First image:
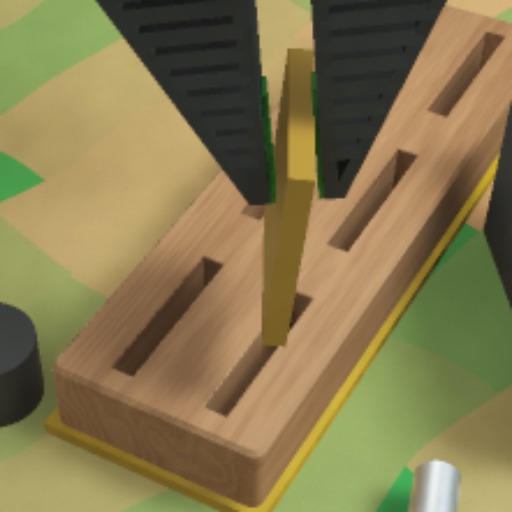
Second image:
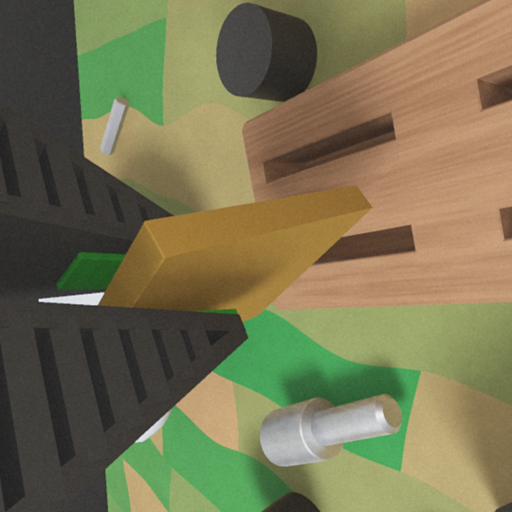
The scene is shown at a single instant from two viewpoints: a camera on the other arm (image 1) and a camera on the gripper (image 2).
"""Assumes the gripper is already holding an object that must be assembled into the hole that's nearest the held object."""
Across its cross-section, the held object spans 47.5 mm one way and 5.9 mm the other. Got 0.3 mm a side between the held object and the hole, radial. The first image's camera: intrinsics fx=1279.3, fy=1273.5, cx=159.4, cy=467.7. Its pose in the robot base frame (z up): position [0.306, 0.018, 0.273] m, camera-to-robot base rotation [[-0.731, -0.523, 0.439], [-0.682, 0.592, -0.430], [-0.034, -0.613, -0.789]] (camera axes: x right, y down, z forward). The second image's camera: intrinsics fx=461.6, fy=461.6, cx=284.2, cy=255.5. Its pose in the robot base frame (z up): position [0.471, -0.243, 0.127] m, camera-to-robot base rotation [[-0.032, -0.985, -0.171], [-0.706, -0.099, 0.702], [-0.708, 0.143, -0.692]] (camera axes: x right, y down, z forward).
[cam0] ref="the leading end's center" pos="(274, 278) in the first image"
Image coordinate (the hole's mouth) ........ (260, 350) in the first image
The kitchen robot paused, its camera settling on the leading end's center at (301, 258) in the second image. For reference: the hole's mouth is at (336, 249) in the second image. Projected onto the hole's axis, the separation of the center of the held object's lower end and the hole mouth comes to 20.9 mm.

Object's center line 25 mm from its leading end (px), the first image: (286, 200)
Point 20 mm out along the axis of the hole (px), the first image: (262, 295)
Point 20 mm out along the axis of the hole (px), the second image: (286, 260)
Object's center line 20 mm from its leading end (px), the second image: (240, 278)
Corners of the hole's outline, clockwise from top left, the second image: (277, 248), (410, 224), (414, 251), (281, 268)
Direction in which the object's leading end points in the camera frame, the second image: [0.66, -0.20, 0.72]
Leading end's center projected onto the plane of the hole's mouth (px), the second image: (353, 247)
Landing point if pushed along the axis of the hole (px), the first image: (271, 335)
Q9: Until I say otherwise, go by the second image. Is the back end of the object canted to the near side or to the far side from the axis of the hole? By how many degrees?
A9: Near side, 2°
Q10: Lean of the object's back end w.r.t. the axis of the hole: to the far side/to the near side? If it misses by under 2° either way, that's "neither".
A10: Near side
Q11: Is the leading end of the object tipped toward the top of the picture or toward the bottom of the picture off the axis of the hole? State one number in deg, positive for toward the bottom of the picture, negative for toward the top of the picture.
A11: -4
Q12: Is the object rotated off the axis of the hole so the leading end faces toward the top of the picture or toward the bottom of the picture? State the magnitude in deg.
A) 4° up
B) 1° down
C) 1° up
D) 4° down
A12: A
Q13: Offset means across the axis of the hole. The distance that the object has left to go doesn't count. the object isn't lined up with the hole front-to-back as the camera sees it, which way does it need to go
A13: back, away from the camera
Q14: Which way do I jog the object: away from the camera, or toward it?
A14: away
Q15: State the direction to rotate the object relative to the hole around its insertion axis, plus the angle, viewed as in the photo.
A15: clockwise, 27°
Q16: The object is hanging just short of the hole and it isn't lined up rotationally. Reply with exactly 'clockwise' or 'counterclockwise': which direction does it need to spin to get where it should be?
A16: clockwise
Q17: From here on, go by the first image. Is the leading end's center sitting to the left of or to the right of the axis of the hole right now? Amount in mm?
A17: Right, 2.7 mm
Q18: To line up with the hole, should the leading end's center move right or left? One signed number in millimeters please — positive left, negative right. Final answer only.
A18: 2.7
